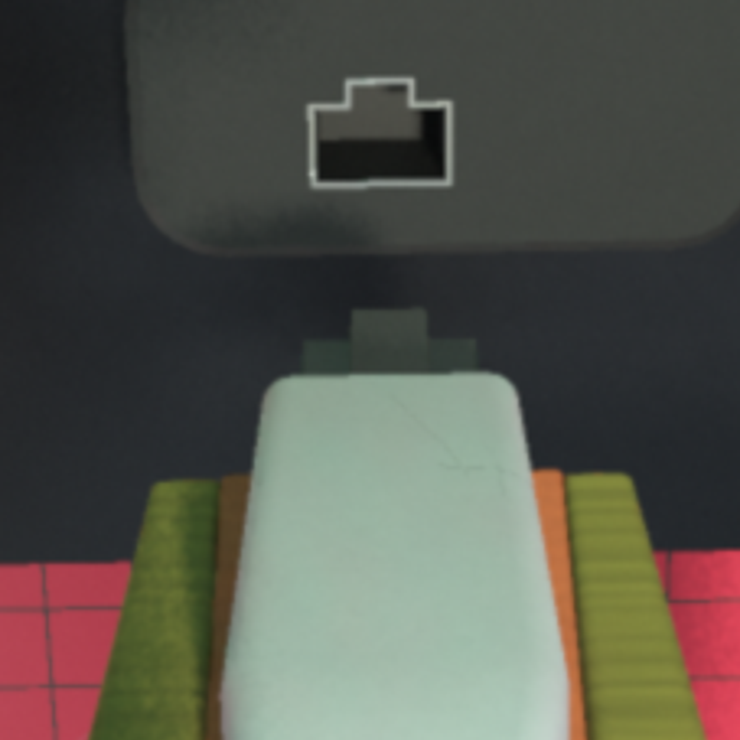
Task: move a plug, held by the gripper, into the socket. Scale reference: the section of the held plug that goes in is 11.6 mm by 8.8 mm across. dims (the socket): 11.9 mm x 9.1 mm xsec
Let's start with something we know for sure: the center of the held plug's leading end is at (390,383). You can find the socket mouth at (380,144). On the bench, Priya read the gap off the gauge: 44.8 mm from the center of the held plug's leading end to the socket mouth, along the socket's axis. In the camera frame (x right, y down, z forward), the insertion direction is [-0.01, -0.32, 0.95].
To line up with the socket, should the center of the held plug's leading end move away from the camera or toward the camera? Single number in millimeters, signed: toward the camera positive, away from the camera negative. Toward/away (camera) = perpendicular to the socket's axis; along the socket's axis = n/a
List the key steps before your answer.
Tip at (390,383), socket at (380,144)
Gap along the axis ≈ 44.8 mm
Pushed straight in, it lands at (383,195)
Its miss has a component of 51.0 px away from the camera
Scale that way ≈ 10.63 px/mm
Offset = 51.0 / 10.63 = 4.8 mm
Final answer: +4.8
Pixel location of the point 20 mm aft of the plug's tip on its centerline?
(392,513)
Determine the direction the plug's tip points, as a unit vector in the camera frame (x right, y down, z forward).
[0.00, -0.32, 0.95]
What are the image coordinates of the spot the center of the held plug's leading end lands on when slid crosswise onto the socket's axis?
(385,317)
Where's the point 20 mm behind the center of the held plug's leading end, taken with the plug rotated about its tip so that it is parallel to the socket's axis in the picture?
(394,513)
